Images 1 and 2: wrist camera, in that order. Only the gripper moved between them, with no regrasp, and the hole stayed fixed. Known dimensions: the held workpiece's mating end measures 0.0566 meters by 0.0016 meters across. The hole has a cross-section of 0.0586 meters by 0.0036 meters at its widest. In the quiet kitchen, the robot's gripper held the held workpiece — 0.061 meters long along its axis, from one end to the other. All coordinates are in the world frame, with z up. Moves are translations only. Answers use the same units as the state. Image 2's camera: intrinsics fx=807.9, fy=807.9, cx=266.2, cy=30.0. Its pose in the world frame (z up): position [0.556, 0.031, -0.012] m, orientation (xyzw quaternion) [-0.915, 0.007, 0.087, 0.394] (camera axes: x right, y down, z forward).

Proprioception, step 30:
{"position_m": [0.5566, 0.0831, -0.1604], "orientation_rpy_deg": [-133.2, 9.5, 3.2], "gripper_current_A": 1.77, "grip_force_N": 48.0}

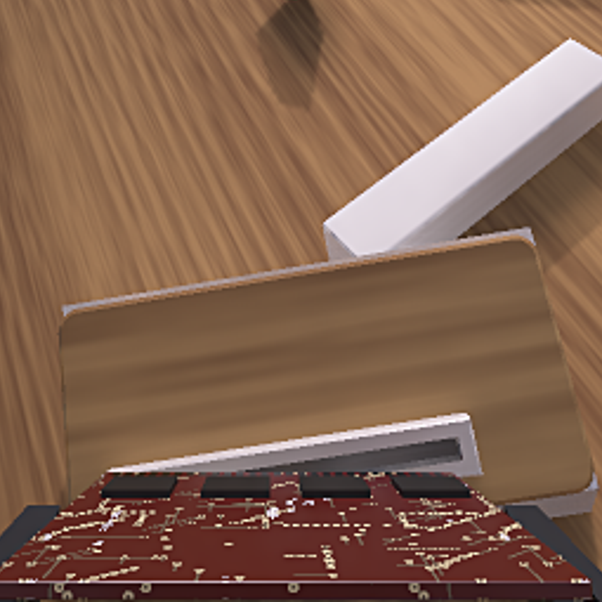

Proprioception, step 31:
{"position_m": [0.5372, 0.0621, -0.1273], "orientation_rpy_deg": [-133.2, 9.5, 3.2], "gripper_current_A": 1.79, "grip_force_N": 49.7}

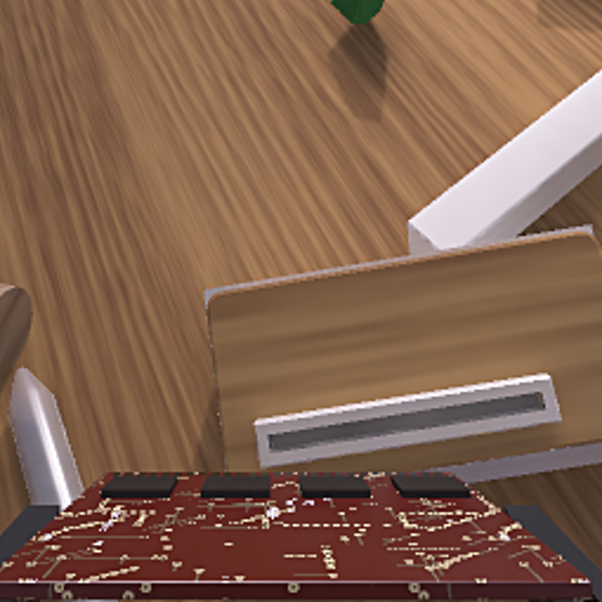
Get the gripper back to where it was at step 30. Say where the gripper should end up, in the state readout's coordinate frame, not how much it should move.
[0.5566, 0.0831, -0.1604]
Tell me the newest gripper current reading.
1.79 A
